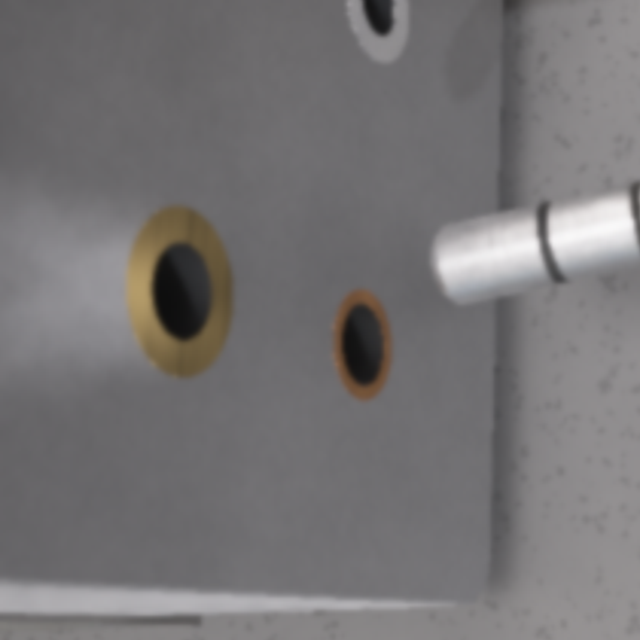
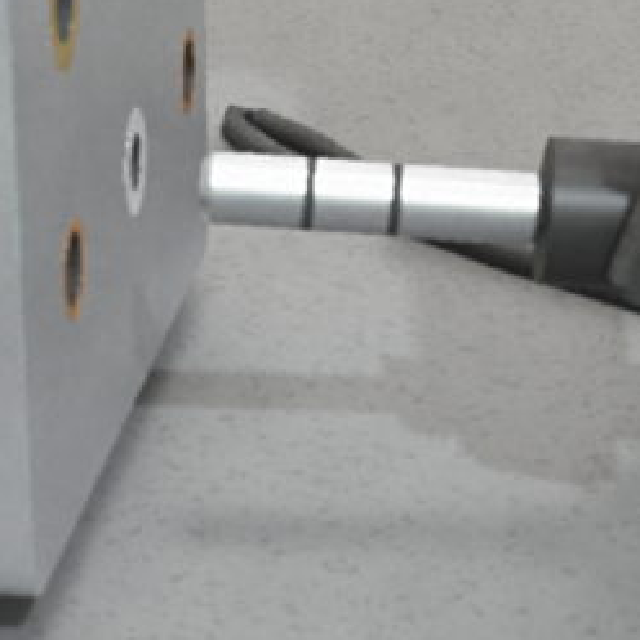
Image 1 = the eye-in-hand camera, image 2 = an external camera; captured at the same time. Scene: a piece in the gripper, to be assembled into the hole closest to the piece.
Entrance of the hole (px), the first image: (363, 344)
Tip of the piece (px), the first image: (442, 267)
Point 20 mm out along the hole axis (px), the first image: (584, 326)
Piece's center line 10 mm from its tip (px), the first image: (563, 240)
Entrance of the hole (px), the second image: (73, 269)
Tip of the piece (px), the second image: (200, 186)
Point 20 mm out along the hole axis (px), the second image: (297, 277)
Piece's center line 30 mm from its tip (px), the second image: (543, 210)
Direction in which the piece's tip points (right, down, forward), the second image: [-0.99, -0.08, 0.09]
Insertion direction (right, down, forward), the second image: [-0.97, -0.06, 0.26]
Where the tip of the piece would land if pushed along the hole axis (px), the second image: (80, 183)
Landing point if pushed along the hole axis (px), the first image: (322, 279)
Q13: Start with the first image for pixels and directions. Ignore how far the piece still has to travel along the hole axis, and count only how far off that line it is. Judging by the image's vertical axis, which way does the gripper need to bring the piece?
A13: Down
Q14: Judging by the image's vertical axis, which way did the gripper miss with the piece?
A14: Up
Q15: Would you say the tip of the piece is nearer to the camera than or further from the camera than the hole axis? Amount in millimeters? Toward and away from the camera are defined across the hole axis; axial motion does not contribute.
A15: Nearer, 5.5 mm
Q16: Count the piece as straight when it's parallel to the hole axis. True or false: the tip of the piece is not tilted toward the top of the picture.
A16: True
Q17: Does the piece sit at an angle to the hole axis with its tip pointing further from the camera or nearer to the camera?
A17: Nearer
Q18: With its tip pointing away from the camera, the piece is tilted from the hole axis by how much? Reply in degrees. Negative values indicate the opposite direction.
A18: -7
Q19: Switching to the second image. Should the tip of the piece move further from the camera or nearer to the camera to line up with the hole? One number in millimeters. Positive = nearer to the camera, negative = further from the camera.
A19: 1.7
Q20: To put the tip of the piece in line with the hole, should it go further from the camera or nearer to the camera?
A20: Nearer
